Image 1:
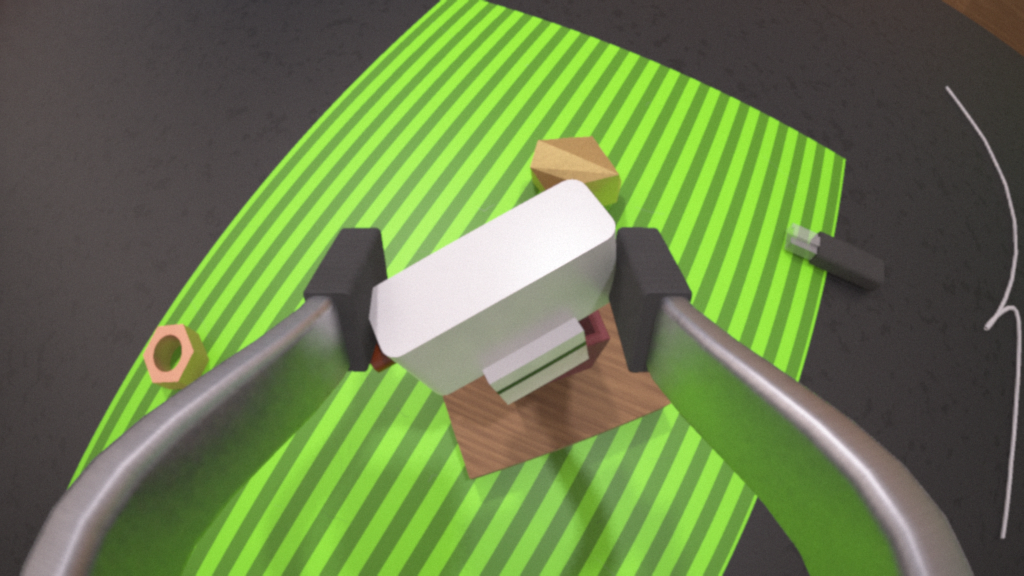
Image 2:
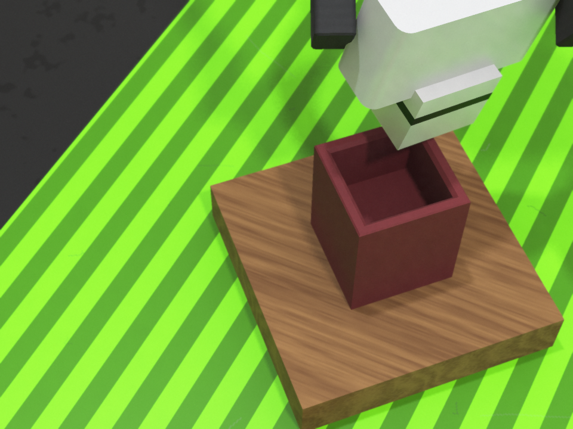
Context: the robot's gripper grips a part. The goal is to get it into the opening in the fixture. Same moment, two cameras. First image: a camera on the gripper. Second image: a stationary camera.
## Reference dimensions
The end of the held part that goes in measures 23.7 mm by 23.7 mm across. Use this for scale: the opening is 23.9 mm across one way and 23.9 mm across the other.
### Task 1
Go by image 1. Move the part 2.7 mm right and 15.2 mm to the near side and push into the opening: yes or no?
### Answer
No. That move goes the wrong way. Tilt the part's top 12.2° right, pivoting on its tip. Twist it 8.5° clockwise, as seen from its top. Move the part 2.7 mm right and 15.2 mm to the far side. Then guide it straight in.
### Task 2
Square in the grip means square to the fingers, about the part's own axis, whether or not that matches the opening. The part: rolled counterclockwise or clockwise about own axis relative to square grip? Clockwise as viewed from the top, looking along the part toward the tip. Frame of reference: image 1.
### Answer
counterclockwise
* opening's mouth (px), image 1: (543,308)
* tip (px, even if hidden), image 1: (527,346)
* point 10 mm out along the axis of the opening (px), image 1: (546,295)
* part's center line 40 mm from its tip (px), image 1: (493,277)
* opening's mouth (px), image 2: (391,172)
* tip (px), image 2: (410,103)
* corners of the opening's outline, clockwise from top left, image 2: (330,150), (414,126), (453,195), (366,221)
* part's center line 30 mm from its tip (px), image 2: (450,27)
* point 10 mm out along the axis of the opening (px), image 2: (394,148)
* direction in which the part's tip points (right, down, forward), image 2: [-0.21, 0.50, 0.84]
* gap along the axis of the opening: 10.2 mm
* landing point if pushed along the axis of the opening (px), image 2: (407,128)
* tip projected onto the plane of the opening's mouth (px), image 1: (526,356)
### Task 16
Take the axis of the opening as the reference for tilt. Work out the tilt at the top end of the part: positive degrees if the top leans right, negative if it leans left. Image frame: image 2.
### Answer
+12.2°
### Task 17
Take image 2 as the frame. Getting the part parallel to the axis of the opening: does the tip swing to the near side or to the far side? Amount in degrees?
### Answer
near side, 1.4°
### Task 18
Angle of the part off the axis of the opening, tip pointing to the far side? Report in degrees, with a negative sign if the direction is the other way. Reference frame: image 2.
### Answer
1.4
